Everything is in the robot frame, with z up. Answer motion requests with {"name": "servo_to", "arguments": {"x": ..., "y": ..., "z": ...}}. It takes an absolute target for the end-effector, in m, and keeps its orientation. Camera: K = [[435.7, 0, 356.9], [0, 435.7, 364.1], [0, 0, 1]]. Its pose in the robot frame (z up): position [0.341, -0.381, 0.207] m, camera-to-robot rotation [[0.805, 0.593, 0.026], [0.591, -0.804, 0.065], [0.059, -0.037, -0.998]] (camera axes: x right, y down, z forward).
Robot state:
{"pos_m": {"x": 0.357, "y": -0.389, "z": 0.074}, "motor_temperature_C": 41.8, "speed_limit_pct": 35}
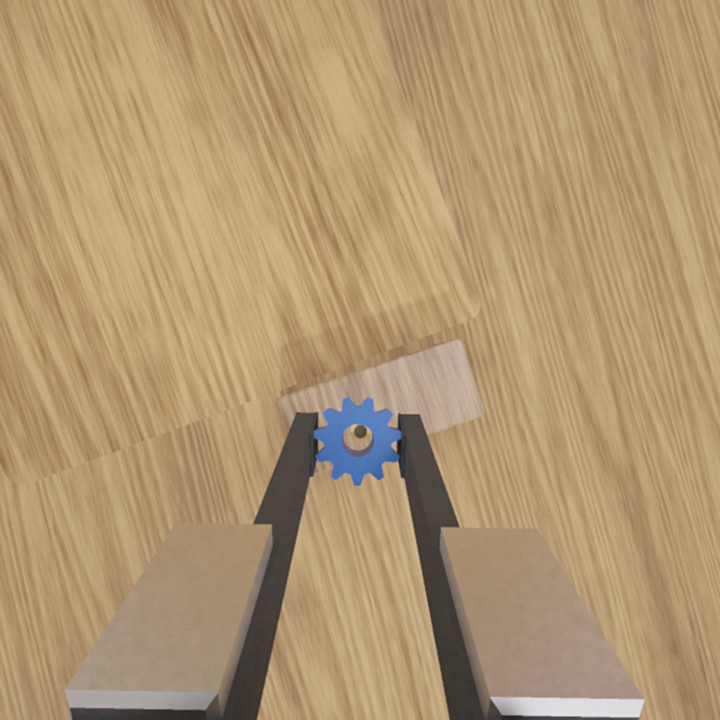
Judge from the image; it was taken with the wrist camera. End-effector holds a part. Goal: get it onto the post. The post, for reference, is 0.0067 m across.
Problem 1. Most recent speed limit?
35%
